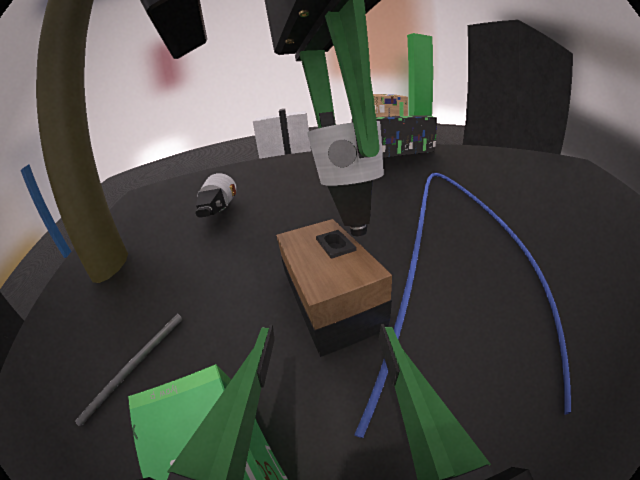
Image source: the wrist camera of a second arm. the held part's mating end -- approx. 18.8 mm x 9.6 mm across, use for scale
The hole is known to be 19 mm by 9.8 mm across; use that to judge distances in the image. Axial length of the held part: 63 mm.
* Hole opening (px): x=334, y=240
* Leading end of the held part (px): x=359, y=230
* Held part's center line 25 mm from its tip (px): x=354, y=190
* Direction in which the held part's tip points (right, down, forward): [0.18, 0.91, 0.37]
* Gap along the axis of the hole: 2.1 mm
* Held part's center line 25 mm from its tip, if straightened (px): x=356, y=192
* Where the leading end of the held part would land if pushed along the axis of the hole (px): x=359, y=233
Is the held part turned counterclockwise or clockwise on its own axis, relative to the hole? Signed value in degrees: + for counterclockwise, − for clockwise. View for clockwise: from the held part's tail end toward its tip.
-32
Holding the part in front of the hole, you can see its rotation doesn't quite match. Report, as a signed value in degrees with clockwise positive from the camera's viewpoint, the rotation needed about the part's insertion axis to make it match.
-32 degrees
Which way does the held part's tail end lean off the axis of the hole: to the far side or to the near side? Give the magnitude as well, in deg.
Far side, 7 degrees
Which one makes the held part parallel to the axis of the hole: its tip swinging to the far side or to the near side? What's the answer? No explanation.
Far side
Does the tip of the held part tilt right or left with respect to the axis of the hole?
Right
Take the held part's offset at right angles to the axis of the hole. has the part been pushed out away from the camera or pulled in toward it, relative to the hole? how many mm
pushed out away from the camera, 6.3 mm
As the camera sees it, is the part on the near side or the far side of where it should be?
the far side
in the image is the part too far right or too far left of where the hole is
too far right
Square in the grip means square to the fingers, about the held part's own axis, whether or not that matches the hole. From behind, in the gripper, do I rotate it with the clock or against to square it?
against
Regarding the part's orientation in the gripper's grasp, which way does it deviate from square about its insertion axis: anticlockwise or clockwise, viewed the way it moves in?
Clockwise
